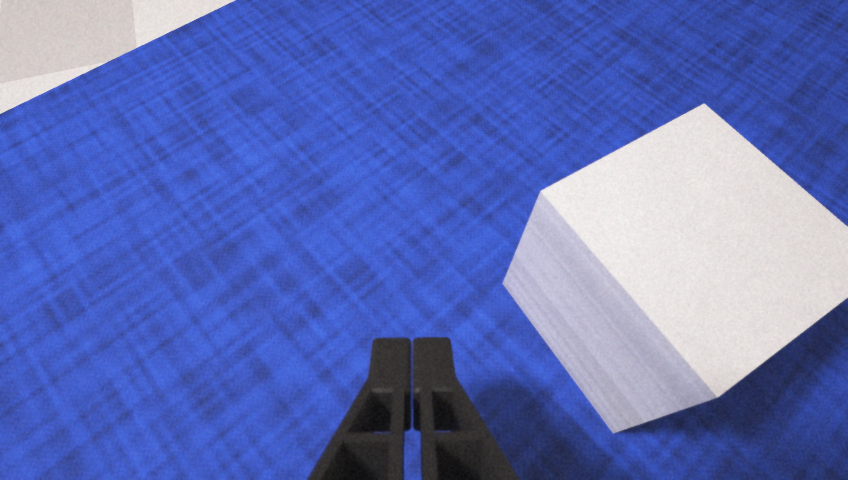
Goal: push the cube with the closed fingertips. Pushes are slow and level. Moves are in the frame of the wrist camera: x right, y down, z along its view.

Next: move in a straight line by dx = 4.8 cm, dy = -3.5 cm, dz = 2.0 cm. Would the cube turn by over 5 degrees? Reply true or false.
true

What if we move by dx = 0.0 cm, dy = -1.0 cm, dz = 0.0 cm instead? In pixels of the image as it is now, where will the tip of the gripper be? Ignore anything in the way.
(411, 307)

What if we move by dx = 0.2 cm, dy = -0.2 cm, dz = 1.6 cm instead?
(420, 330)
